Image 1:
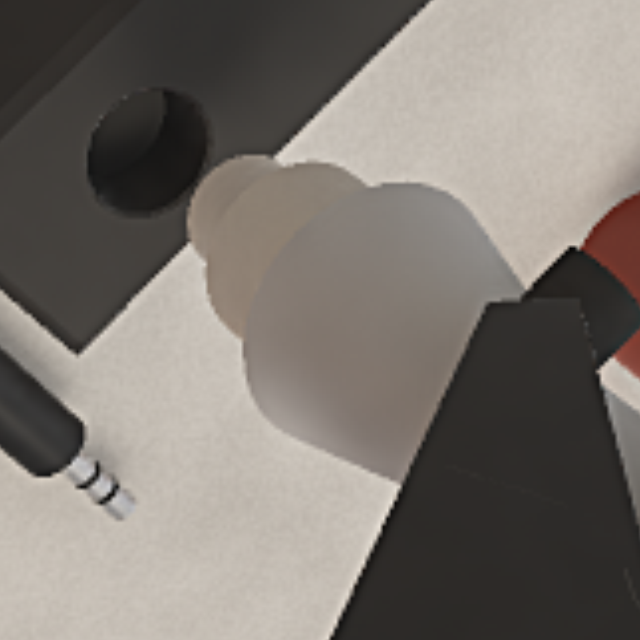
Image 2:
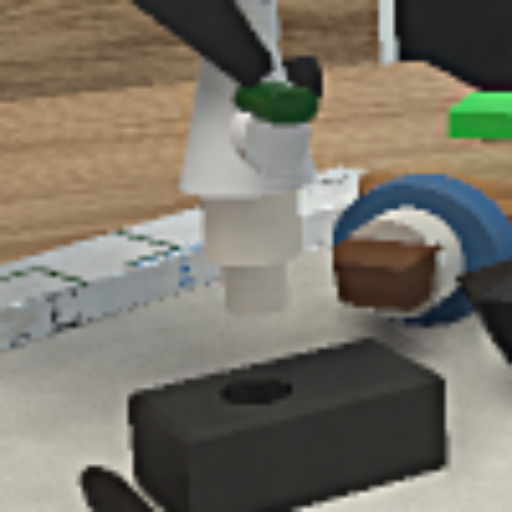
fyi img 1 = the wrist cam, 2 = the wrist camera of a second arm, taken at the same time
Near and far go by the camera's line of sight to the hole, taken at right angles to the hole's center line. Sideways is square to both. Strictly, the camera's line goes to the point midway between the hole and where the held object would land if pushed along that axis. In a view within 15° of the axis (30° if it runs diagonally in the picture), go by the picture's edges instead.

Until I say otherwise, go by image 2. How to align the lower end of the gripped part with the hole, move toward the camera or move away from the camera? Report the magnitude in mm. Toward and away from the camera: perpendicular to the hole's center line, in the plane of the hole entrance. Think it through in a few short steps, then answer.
Image 2: tip at (257, 306), hole at (255, 391)
Image 1: tip at (240, 210), hole at (150, 154)
Let g be the gap along the axis, d the offset away from image 2's camera, and s the offset to the right in image 2
s ≈ 1.3 mm
In image 2 it looks 14.3 mm out along the axis: 0.93 g + 0.36 d = 14.3
In image 1 it looks 9.0 mm out along the axis: 0.58 g - 0.7 d + 0.41 s = 9.0
Solving: g = 15.2 mm, d = 0.5 mm
Answer: 0.5 mm toward
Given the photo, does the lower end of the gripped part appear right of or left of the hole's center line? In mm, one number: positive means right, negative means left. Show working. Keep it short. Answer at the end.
Tip at (257, 306), hole at (255, 391)
Gap along the axis ≈ 15.1 mm
Pushed straight in, it lands at (262, 389)
Its miss has a component of 7.7 px right
Scale that way ≈ 5.77 px/mm
Offset = 7.7 / 5.77 = 1.3 mm
Answer: 1.3
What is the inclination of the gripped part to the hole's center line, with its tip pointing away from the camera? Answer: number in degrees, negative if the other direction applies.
-2
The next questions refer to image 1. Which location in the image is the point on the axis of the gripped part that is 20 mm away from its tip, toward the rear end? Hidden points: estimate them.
(360, 308)
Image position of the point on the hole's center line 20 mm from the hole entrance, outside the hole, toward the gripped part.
(256, 245)
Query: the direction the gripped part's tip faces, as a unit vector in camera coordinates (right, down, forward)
[-0.57, -0.45, 0.69]
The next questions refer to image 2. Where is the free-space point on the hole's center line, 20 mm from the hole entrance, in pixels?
(247, 281)
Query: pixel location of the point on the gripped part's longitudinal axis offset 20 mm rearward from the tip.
(249, 192)
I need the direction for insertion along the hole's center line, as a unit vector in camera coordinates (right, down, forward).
[0.07, 0.93, 0.36]
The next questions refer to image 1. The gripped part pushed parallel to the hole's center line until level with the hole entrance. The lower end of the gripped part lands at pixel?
(161, 143)
